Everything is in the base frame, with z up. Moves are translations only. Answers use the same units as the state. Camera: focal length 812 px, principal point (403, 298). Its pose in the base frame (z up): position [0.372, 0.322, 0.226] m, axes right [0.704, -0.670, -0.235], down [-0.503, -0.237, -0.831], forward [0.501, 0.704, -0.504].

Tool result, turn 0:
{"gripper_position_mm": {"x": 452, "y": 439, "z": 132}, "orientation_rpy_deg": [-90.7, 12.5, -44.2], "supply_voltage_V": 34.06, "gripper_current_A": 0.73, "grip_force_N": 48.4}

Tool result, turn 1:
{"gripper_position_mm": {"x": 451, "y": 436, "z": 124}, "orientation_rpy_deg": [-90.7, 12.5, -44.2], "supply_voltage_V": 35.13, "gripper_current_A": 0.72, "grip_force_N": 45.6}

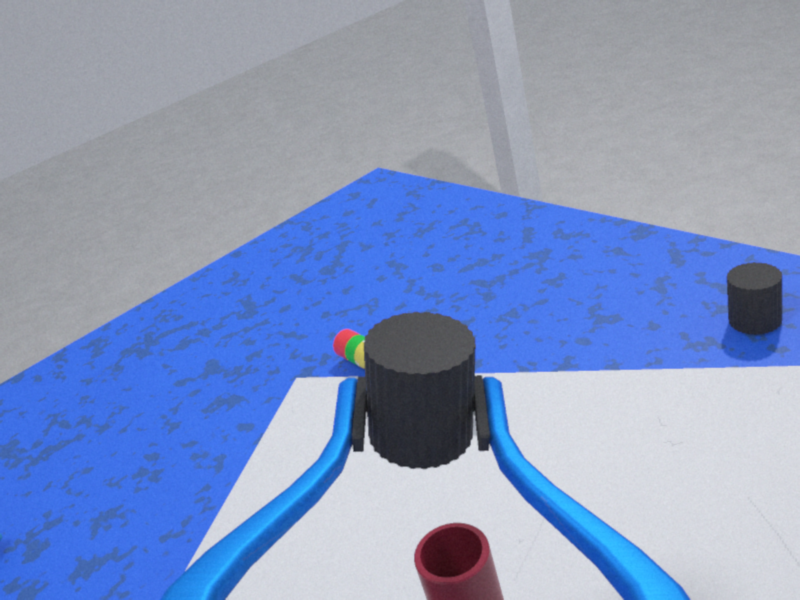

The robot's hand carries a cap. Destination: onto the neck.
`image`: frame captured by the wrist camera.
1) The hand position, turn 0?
{"x": 452, "y": 439, "z": 132}
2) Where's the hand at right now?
{"x": 451, "y": 436, "z": 124}
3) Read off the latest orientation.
[-90.7, 12.5, -44.2]
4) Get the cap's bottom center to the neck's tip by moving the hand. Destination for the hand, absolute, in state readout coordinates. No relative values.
{"x": 447, "y": 431, "z": 95}
